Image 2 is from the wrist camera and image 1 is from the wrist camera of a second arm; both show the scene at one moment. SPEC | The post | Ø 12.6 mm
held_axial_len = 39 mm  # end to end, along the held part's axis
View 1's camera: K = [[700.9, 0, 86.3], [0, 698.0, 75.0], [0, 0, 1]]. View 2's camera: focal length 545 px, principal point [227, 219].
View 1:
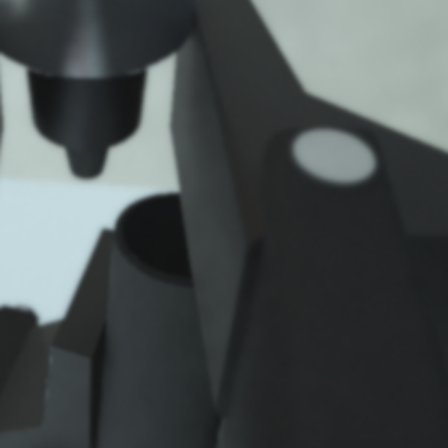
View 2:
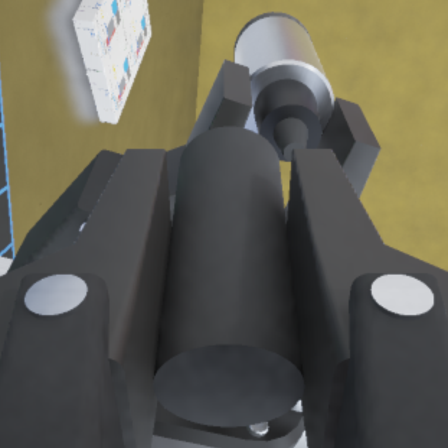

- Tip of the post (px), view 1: [86, 167]
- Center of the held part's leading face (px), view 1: [183, 233]
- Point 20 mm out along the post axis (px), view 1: [86, 285]
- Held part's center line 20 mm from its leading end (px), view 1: [167, 356]
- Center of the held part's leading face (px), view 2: [229, 168]
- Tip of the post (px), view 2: [294, 152]
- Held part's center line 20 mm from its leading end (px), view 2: [229, 260]
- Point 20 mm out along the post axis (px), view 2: [308, 218]
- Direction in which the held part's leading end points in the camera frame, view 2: [0.01, -0.66, 0.75]
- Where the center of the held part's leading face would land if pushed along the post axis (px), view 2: [229, 146]
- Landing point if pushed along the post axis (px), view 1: [189, 184]
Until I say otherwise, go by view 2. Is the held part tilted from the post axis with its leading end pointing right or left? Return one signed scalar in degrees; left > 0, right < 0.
-1.2
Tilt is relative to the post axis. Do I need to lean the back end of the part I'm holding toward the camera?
Yes.
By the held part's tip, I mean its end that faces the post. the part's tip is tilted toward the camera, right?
yes
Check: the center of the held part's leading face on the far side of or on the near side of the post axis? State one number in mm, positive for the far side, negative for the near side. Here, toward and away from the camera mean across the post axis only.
-2.6
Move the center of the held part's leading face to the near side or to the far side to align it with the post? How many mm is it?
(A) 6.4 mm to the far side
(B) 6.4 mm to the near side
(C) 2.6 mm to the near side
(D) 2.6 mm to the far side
D
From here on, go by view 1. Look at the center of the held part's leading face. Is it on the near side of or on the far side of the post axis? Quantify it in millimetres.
1.4 mm to the near side
